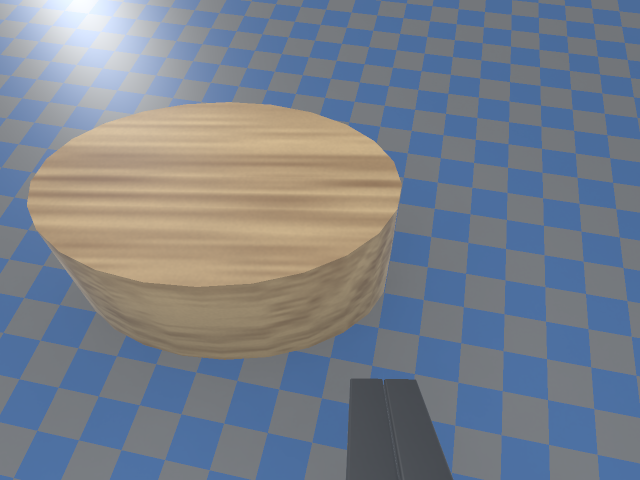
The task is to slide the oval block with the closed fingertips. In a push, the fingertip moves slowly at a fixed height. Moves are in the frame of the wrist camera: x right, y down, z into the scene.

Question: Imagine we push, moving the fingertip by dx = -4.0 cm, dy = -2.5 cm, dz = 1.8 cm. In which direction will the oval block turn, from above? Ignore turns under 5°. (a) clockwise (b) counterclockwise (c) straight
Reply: a

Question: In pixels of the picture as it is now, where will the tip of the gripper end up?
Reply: (199, 282)

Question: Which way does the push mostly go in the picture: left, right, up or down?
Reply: left

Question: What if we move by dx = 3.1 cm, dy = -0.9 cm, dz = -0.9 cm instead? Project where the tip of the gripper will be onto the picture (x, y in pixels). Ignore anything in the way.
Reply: (557, 380)

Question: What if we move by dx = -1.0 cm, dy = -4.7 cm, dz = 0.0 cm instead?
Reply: (329, 174)
